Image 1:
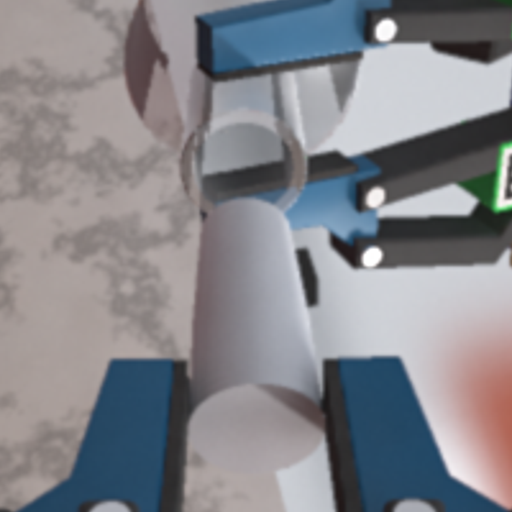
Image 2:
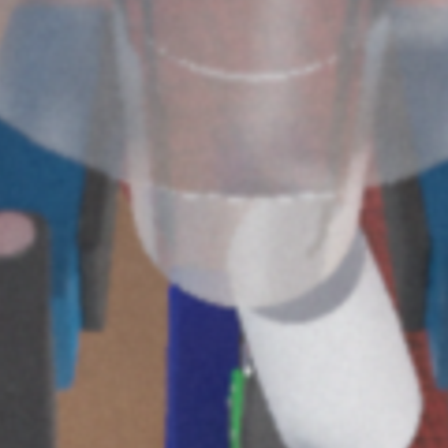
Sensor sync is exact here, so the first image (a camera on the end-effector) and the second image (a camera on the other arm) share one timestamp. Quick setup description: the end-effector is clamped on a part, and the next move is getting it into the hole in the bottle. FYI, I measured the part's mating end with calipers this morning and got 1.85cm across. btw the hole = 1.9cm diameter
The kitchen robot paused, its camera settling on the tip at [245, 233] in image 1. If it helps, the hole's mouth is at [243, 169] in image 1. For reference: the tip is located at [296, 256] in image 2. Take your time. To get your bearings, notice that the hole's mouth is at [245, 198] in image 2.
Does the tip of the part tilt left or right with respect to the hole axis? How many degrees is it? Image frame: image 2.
left, 11°
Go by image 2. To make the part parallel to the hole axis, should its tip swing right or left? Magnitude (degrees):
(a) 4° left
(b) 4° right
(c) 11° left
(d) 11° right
d
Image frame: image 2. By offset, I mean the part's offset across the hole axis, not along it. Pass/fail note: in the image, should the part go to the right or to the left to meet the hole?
To the left
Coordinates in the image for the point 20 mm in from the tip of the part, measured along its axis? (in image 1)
[249, 312]
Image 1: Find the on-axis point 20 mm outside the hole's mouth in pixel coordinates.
[244, 219]
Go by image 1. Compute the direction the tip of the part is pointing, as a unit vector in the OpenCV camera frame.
[-0.03, -0.60, 0.80]
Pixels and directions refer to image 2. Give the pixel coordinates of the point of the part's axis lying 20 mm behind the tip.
[321, 329]
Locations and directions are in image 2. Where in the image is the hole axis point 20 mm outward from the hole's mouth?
[244, 276]
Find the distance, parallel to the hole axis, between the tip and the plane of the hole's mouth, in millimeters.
14.3 mm
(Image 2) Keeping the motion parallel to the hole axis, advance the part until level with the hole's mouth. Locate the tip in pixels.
[301, 198]
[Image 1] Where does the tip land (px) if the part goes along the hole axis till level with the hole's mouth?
[244, 197]
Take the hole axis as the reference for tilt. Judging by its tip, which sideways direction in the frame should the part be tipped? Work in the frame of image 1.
Right
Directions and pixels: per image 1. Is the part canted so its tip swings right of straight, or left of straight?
Left
